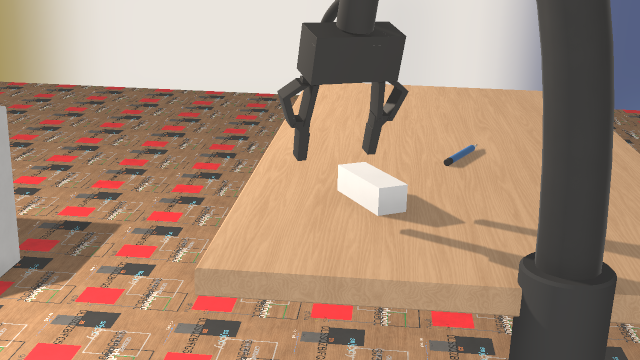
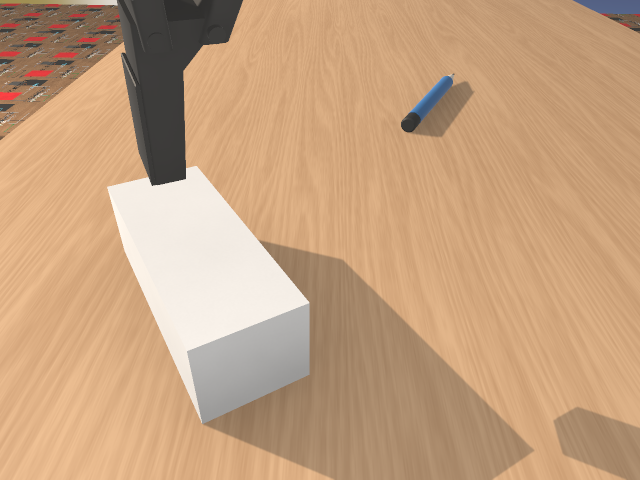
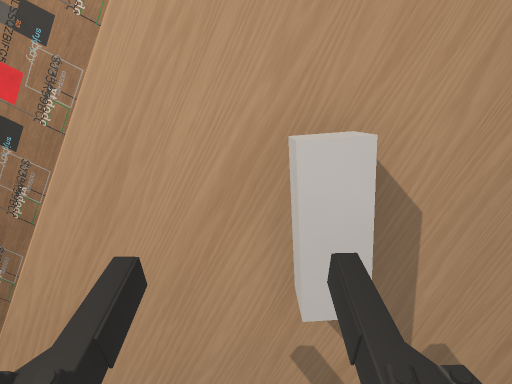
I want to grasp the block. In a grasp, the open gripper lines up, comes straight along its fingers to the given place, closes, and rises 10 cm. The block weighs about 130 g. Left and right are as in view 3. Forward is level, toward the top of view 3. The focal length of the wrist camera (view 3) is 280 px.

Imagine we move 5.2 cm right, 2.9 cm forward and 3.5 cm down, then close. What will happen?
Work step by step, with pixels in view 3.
Open fingertips: [263, 185] and [415, 183]
Their height above the table: 3.0 cm
Way in: clear.
The fingers overlap it by 0.7 cm from their tips.
Width at the pads: 3.9 cm
Once gripped, the pads press on it head-on.
Weight: about 130 g
Center of mass: [328, 225]
The pads can hold that.
Answer: It's held firmly, and lifts cleanly.

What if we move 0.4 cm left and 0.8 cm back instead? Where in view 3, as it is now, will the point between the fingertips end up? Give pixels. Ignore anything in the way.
[226, 286]

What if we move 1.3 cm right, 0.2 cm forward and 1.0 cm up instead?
[266, 278]
